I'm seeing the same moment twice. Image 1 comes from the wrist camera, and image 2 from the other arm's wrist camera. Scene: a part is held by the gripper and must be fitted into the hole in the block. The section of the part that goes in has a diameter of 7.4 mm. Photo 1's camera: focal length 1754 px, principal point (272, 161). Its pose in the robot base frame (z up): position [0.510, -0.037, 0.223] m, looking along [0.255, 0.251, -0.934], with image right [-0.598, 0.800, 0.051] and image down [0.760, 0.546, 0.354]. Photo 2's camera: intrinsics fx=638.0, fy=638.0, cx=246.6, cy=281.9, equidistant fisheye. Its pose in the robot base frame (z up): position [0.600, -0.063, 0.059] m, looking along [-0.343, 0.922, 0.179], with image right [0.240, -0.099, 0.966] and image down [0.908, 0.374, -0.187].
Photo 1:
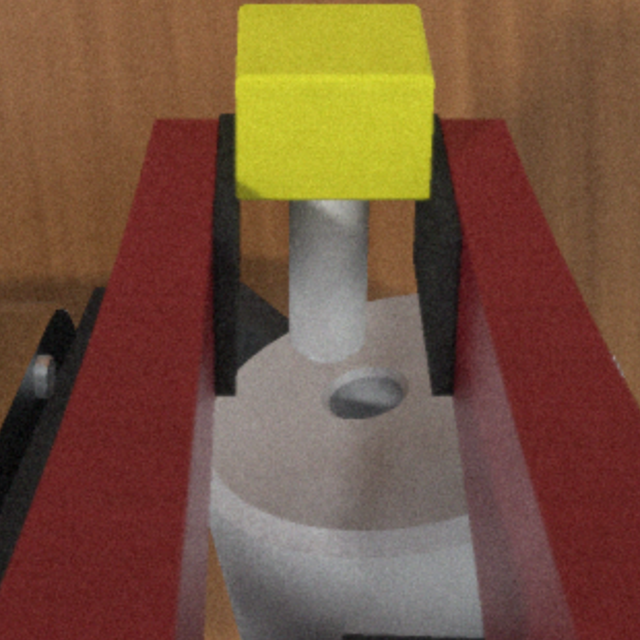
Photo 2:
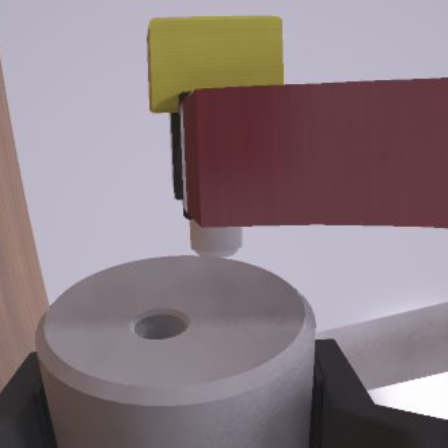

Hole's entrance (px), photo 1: (364, 392)
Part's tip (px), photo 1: (326, 347)
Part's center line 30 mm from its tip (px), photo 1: (331, 62)
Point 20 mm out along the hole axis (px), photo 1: (328, 226)
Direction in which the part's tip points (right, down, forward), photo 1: [0.00, 0.89, 0.45]
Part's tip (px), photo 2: (216, 253)
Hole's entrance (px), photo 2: (159, 323)
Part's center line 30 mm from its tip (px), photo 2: (209, 41)
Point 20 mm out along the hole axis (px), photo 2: (149, 199)
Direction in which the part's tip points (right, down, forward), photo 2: [0.03, 0.96, 0.26]
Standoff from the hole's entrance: 12 mm
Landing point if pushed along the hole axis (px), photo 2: (219, 324)
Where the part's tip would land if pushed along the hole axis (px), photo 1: (349, 446)
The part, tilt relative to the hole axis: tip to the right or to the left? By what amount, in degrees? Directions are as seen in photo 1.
Left, 12°
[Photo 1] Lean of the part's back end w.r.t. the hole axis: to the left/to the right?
Right
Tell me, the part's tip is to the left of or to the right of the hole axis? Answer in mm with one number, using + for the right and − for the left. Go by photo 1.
-3
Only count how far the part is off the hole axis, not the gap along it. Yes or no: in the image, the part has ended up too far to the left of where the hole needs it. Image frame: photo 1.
Yes
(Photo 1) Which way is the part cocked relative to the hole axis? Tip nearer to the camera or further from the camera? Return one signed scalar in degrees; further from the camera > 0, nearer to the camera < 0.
2
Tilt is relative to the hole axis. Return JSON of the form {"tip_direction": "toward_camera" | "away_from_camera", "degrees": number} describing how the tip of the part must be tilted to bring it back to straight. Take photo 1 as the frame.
{"tip_direction": "toward_camera", "degrees": 2}
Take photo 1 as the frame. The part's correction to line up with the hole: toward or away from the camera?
Away
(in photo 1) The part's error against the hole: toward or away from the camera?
Toward
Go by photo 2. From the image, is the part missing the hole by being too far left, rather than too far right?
No
